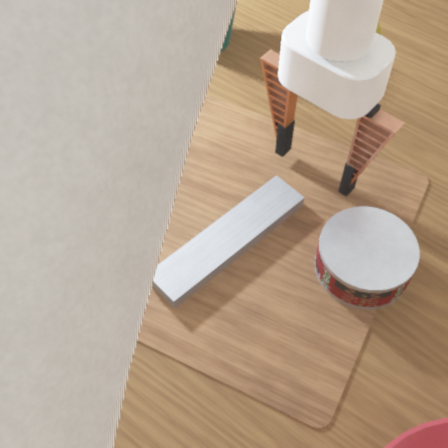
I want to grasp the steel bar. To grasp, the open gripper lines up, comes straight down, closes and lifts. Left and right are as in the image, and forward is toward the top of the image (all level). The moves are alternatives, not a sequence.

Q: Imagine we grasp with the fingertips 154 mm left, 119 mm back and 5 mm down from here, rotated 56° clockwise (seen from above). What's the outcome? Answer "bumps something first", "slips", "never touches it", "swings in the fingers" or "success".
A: slips

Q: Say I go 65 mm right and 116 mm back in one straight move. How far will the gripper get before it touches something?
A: About 33 mm

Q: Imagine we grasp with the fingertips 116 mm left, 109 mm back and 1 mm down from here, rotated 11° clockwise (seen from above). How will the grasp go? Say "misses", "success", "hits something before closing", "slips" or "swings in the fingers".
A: swings in the fingers

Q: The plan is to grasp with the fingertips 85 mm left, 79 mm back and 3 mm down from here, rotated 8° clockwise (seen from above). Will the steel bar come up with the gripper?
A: Yes.

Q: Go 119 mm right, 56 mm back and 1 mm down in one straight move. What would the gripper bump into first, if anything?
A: Nothing

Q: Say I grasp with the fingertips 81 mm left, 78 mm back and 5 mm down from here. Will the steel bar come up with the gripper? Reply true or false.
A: true

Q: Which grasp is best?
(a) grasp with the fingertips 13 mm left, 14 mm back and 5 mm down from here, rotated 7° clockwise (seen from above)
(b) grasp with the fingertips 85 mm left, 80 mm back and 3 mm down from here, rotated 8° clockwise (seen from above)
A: (b)

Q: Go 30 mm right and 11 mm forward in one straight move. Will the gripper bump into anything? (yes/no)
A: no

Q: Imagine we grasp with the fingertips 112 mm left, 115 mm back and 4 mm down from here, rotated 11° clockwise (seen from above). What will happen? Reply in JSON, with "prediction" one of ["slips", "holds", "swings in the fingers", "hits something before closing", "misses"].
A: {"prediction": "swings in the fingers"}

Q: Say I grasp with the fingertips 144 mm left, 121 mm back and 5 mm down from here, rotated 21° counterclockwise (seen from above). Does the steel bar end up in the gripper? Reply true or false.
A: false
